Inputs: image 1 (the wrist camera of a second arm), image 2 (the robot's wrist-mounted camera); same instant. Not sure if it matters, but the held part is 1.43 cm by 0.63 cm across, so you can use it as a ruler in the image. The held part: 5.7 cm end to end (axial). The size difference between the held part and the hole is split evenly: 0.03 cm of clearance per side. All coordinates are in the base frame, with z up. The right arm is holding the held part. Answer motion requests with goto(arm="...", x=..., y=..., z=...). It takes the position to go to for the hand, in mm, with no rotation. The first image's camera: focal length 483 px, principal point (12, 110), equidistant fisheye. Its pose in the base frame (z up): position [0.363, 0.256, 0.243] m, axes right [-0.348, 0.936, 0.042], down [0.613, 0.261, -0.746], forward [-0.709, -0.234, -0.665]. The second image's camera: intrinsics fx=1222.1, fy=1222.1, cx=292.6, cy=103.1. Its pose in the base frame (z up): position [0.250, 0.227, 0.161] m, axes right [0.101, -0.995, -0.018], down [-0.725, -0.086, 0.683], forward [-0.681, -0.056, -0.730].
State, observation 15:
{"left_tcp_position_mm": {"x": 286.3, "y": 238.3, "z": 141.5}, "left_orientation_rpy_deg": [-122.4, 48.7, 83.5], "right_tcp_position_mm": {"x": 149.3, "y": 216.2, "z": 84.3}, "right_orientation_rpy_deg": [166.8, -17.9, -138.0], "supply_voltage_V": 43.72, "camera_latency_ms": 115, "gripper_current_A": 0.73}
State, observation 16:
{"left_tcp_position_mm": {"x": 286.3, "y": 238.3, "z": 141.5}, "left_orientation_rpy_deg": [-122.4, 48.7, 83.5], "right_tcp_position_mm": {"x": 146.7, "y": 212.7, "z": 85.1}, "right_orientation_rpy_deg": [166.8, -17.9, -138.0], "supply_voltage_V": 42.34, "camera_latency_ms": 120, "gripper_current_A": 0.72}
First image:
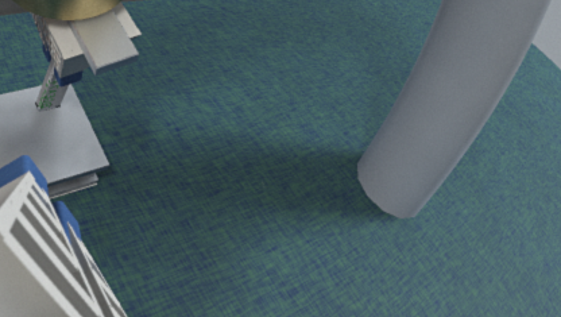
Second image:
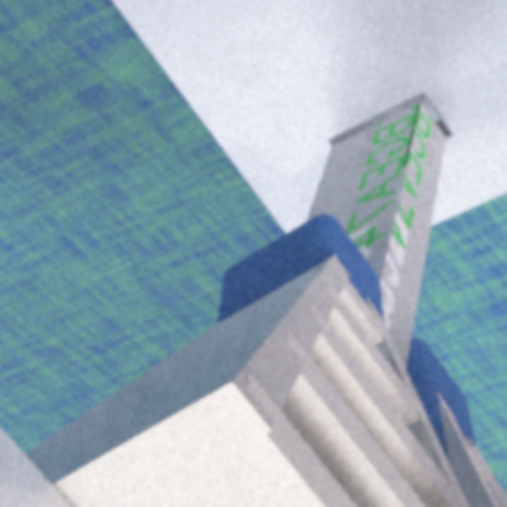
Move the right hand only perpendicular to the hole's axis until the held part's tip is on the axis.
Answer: goto(arm="right", x=146.7, y=212.7, z=85.1)
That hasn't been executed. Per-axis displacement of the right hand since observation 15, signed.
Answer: {"x": -2.6, "y": -3.5, "z": 0.8}
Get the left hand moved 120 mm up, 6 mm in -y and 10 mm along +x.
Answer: goto(arm="left", x=296.3, y=232.3, z=261.5)
